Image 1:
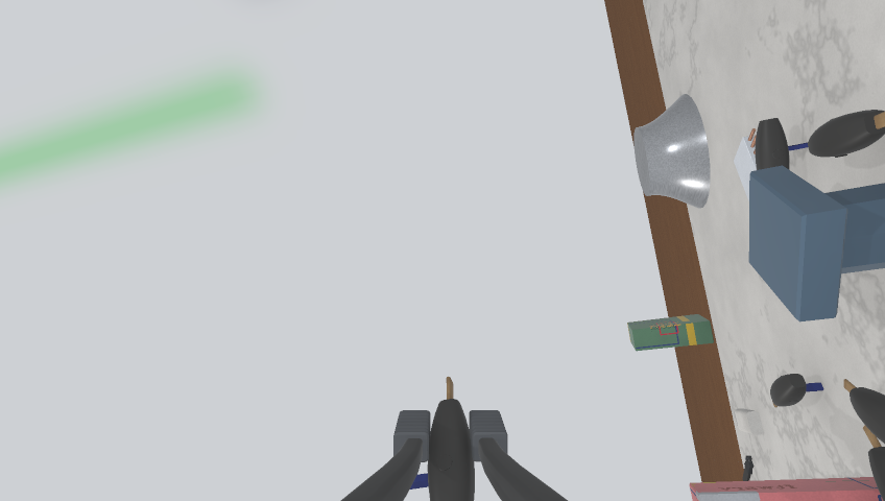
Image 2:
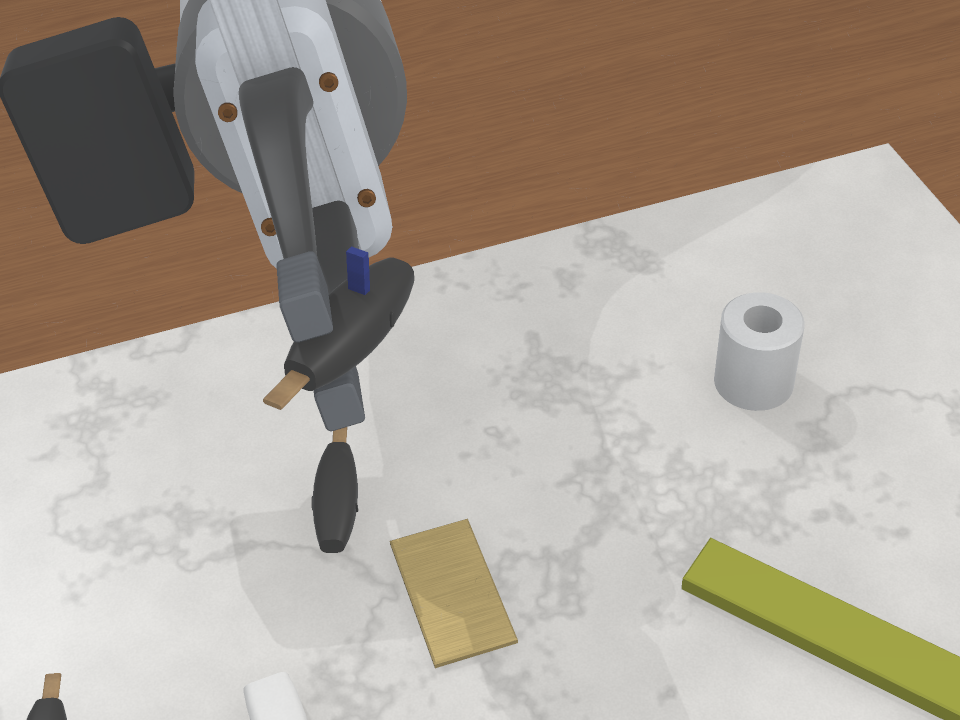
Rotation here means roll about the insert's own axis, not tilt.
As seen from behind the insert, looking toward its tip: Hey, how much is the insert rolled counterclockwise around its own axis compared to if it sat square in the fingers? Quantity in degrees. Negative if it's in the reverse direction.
17

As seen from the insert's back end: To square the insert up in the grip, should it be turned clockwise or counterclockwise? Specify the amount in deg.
17° clockwise

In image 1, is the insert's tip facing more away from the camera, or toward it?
Away

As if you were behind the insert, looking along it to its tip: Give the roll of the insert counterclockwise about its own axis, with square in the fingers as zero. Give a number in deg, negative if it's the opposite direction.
17

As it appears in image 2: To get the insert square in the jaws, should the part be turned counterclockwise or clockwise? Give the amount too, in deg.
17° counterclockwise
